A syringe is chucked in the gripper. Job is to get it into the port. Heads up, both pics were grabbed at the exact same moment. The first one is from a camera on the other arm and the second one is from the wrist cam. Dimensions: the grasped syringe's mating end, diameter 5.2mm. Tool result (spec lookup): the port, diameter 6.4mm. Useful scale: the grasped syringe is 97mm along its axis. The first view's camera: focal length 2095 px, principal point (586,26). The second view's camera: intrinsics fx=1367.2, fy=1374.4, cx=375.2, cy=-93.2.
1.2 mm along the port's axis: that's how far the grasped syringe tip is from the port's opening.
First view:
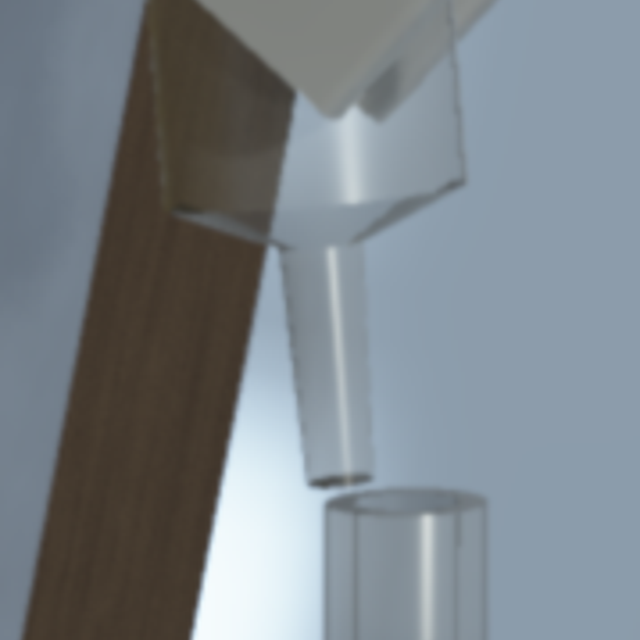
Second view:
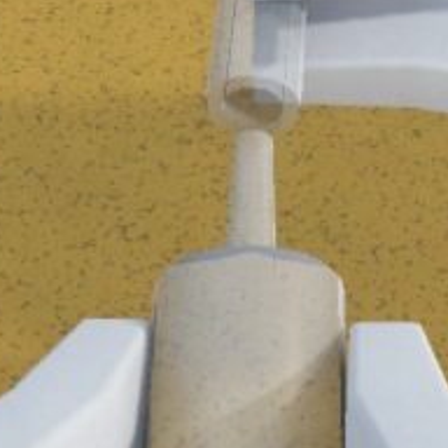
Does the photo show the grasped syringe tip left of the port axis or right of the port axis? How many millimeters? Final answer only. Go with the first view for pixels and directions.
4.0 mm left
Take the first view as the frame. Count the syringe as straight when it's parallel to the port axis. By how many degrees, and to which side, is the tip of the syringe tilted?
4.9° to the right
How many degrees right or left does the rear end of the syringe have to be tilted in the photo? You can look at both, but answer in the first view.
4.9° right.
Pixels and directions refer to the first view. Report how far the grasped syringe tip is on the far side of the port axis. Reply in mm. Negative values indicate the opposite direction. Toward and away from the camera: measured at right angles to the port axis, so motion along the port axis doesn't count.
0.5
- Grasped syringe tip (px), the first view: (340,481)
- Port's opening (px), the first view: (406,501)
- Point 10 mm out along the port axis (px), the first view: (407,337)
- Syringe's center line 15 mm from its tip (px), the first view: (321,238)
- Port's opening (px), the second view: (253,107)
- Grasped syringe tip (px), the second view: (252,140)
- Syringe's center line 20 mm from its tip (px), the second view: (248,315)
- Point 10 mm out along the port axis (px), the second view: (245,185)
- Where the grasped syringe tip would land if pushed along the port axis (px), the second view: (253,131)
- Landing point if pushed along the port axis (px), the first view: (340,501)
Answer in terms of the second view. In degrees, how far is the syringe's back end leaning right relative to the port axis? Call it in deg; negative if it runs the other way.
3.2
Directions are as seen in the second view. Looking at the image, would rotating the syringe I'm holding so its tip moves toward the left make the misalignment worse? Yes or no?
Yes
